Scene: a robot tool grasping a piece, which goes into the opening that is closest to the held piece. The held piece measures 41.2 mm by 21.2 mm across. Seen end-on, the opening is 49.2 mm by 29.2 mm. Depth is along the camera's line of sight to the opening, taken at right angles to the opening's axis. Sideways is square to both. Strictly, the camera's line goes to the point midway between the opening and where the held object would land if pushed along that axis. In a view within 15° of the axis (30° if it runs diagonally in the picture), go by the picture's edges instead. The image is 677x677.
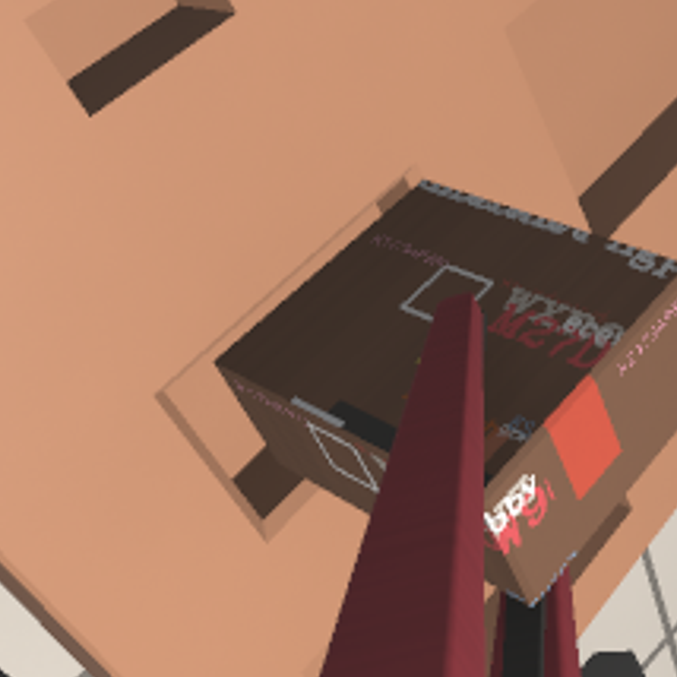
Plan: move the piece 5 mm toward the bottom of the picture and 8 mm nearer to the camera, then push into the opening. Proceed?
Not yet. That move goes the wrong way. Swing the piece's tail end 2° toward the top of the picture and 3° nearer to the camera, pivoting on its leading end. Move the piece 5 mm toward the bottom of the picture and 8 mm further from the camera. Then guide it straight in.
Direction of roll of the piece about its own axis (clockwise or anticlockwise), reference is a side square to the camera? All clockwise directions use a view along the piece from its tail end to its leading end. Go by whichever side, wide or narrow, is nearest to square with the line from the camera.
clockwise
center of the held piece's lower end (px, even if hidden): (349, 315)
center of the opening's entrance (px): (343, 347)
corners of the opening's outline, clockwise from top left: (171, 394), (412, 179), (481, 309), (270, 525)
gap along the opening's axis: 7 mm
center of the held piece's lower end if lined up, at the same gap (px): (372, 359)
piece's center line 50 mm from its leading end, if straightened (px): (595, 406)
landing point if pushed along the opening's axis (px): (319, 304)
